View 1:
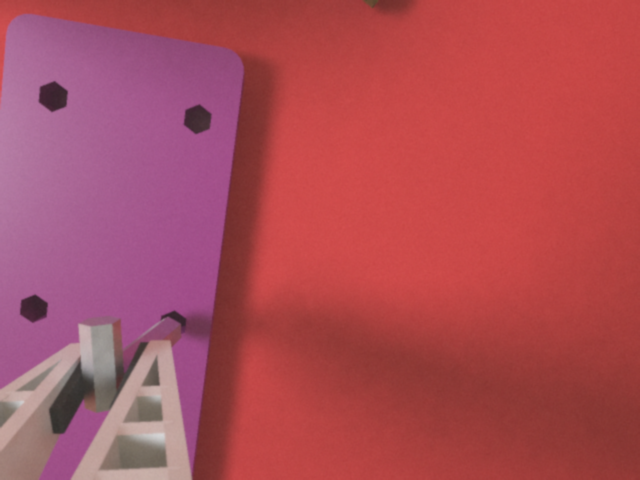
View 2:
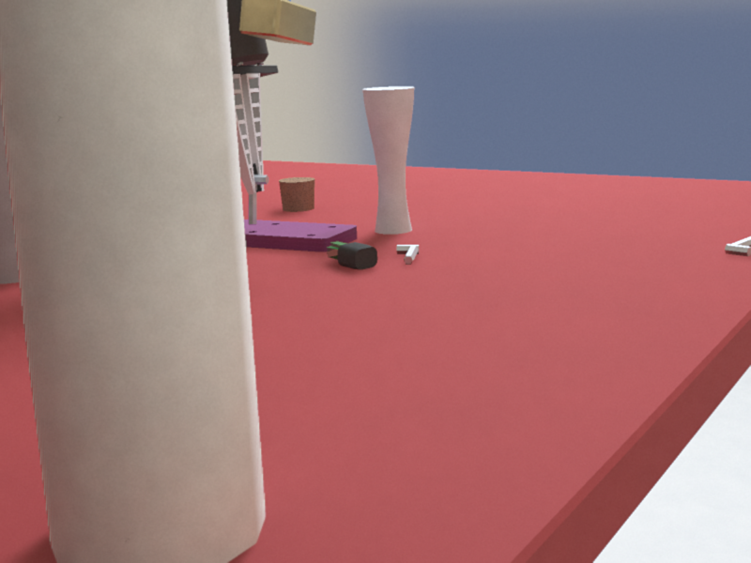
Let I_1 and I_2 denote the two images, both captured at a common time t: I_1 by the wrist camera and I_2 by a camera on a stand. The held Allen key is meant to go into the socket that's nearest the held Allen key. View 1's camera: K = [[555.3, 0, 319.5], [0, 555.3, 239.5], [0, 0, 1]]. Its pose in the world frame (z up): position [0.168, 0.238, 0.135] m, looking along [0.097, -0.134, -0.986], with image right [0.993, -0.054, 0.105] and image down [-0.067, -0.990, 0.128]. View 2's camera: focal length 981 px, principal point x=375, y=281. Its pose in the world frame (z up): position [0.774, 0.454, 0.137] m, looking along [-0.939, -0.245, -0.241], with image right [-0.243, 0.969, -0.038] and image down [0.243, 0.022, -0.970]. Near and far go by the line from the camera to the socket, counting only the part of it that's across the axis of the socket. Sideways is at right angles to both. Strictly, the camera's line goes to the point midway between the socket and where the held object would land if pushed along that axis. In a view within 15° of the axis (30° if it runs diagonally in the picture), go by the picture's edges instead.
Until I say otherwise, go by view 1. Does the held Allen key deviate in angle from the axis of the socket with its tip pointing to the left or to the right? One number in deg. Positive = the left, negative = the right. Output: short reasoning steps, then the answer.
Tip at x=169, y=330
30 mm back along its center line: x=107, y=383
If it were straight, that would be at x=139, y=382
The difference has a component of 28.1 px to the left
At about 6.15 px/mm, that's 28.1 / 6.15 = 4.6 mm
Its rear end leans asin(4.6 / 30) = 9° that way, so its tip points to the right
Answer: -9

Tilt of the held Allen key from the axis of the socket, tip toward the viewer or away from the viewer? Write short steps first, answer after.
Tip at x=169, y=330
30 mm back along its center line: x=107, y=383
If it were straight, that would be at x=139, y=382
The difference has a component of 16.0 px away from the viewer
At about 5.89 px/mm, that's 16.0 / 5.89 = 2.7 mm
Its rear end leans asin(2.7 / 30) = 5° that way, so its tip points toward the viewer
Answer: toward

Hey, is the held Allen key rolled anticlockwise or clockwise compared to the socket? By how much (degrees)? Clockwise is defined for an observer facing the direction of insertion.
9° anticlockwise

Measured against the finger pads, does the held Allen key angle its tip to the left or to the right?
right
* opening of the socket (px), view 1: x=173, y=324
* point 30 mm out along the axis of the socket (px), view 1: x=146, y=371
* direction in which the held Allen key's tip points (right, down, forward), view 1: [0.07, -0.13, 0.99]
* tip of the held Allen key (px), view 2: x=252, y=224
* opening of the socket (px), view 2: x=252, y=231
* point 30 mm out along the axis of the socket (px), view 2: x=249, y=189
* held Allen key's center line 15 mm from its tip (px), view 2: x=252, y=202
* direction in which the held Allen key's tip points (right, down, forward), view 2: [-0.01, 1.00, 0.07]
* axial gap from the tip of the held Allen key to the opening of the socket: 5.1 mm
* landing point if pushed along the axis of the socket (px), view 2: x=252, y=231
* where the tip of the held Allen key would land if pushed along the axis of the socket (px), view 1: x=172, y=323
